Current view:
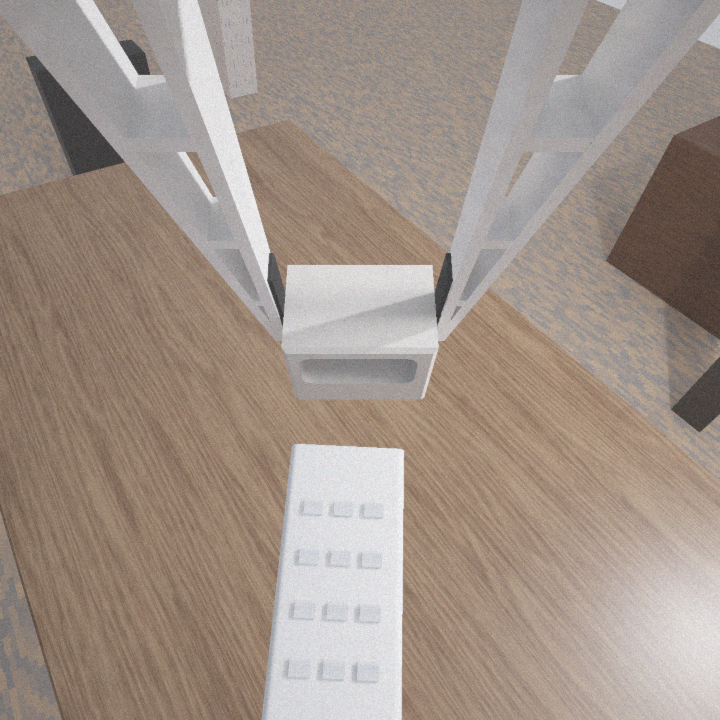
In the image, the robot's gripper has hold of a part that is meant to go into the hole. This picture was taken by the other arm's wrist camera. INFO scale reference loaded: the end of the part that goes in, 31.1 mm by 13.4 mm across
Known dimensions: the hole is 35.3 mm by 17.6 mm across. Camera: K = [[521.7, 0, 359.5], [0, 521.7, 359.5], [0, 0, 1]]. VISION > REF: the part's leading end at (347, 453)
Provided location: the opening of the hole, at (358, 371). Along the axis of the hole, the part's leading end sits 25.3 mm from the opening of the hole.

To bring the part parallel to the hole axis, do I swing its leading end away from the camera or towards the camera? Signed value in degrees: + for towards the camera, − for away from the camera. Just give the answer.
1

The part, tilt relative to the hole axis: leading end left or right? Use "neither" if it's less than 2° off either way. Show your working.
Leading end at (347, 453)
50 mm back along its center line: (335, 653)
If it were straight, that would be at (345, 653)
The difference has a component of 9.8 px left
At about 4.12 px/mm, that's 9.8 / 4.12 = 2.4 mm
Its tail end leans asin(2.4 / 50) = 3° that way, so its leading end points right
So: right
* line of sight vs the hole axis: 65°
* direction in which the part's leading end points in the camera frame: [0.05, -0.89, 0.46]
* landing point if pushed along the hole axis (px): (348, 373)
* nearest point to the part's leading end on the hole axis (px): (358, 452)
